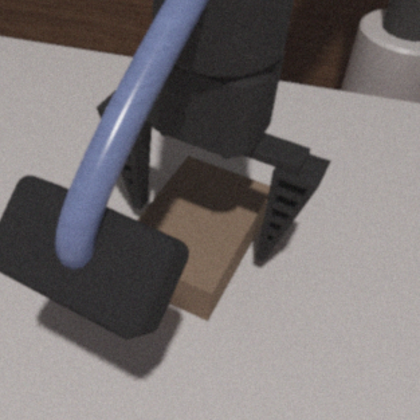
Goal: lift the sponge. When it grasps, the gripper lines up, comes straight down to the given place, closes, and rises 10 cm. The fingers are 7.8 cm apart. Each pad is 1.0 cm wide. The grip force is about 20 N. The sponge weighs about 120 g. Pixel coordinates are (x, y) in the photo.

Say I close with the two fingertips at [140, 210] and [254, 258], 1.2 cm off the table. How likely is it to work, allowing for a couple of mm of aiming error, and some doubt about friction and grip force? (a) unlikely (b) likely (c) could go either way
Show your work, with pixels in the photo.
Way in: clear.
The fingers overlap it by 1.4 cm from their tips.
Width at the pads: 6.0 cm
Once gripped, the pads press on it head-on.
Weight: about 120 g
Center of mass: [197, 230], 0.2 cm horizontally from the middle of where it's gripped
The pads can hold that.
Answer: b
